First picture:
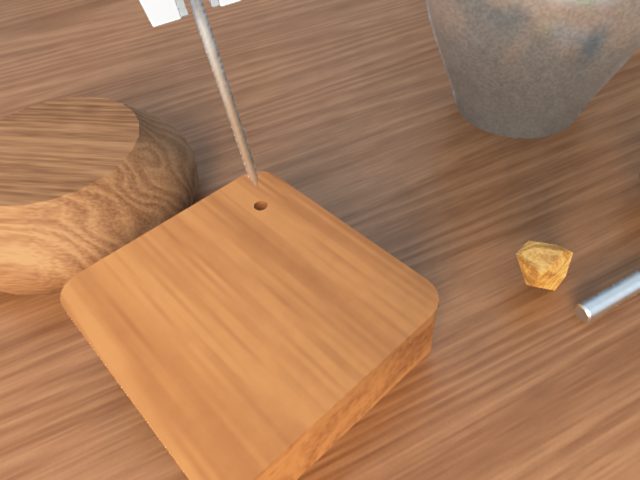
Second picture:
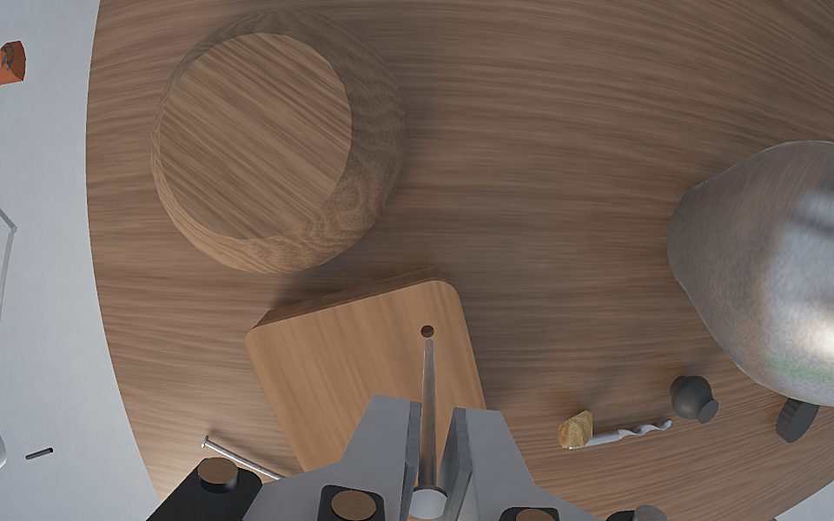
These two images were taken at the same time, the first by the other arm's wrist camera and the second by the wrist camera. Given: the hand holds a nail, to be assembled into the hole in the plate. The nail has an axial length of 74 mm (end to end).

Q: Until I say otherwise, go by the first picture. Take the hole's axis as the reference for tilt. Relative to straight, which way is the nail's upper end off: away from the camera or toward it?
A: Its upper end is off away from the camera.

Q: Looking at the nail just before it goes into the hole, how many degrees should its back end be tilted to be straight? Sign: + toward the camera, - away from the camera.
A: +2°

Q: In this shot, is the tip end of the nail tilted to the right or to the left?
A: It's tilted to the right.

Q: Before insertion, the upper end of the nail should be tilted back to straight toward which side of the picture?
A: Right
